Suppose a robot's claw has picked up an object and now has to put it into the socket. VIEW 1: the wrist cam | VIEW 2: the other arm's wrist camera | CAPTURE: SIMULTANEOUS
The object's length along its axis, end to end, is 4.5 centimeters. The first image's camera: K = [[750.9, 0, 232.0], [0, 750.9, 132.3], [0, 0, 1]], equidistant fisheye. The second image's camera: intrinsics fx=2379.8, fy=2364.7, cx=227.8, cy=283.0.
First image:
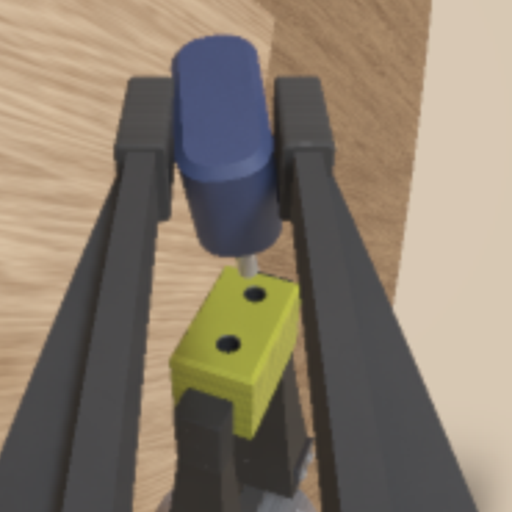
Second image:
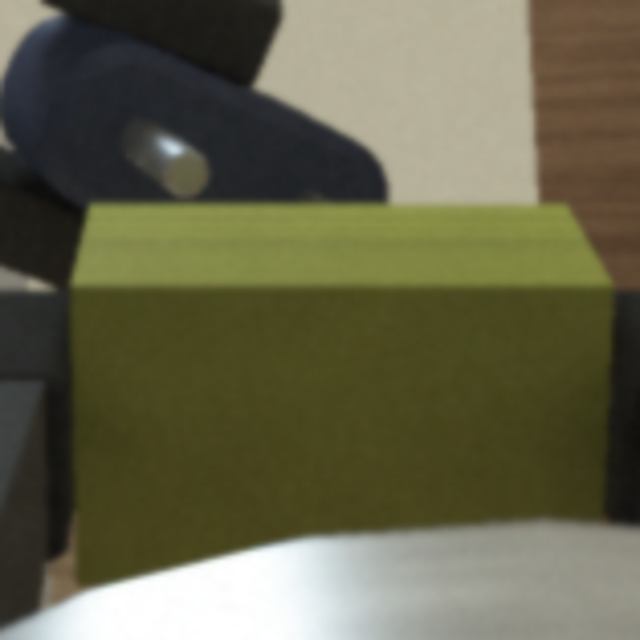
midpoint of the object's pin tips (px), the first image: (244, 236)
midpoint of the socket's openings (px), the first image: (242, 318)
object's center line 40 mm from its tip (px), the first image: (220, 114)
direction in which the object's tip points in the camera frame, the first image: [0.12, 0.67, 0.73]
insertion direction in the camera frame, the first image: [0.00, 0.84, 0.55]
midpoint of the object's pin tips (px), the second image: (277, 212)
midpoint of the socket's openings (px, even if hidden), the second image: (328, 325)
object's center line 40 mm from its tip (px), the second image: (168, 137)
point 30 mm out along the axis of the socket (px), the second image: (315, 233)
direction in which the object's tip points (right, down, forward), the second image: [0.27, 0.23, -0.93]
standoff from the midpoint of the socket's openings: 31.6 mm
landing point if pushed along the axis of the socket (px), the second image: (285, 306)
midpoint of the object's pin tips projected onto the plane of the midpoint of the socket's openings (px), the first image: (242, 329)
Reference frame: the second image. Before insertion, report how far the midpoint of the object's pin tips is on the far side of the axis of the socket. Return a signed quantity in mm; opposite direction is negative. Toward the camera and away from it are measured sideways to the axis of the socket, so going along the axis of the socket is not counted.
-2.0
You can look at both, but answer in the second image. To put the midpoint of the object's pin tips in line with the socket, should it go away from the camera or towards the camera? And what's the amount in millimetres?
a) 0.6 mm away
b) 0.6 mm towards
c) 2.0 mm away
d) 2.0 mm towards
c
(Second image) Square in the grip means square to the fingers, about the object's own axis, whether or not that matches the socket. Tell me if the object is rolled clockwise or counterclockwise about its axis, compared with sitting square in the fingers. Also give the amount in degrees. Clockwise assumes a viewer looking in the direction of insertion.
counterclockwise, 4.4°
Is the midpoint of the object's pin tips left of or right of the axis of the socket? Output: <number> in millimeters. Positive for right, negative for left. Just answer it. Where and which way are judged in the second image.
-3.3
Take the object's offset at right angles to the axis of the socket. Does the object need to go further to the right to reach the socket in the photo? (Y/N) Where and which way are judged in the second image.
Y
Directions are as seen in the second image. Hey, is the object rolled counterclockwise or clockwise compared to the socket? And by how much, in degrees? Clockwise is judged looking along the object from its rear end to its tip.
counterclockwise, 25.8°
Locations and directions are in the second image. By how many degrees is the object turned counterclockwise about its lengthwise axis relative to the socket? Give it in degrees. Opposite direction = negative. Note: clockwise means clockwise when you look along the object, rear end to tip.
+25.8
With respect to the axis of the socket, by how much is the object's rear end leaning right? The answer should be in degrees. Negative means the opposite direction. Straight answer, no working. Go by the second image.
-16.0
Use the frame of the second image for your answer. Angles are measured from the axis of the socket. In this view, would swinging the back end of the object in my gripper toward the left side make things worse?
Yes
